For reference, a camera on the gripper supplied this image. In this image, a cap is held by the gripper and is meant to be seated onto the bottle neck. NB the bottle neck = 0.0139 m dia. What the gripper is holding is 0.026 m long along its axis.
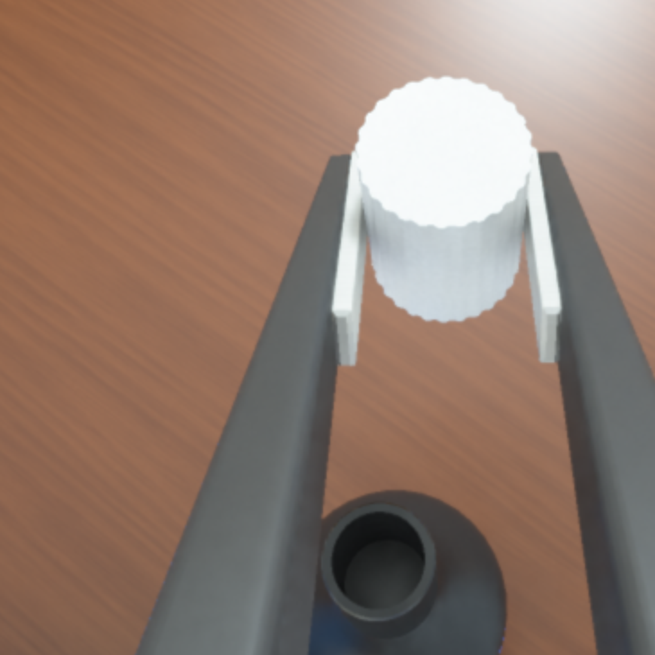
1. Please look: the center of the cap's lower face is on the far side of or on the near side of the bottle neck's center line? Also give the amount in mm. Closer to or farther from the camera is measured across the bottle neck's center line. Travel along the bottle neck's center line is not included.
Far side, 35.4 mm
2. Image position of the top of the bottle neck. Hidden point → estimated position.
(378, 559)
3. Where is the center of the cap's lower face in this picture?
(445, 253)
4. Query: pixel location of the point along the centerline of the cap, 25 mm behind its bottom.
(444, 152)
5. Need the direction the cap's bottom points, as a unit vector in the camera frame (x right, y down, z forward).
[0.01, 0.48, 0.87]
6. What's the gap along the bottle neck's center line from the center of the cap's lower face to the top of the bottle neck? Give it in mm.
Can't tell exactly from nearly end-on: roughly 2 to 16 mm. A look from the side would help.
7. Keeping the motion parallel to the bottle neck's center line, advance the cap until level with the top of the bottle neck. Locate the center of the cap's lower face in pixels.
(446, 281)
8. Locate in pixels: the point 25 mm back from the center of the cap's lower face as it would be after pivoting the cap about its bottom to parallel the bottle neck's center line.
(444, 152)
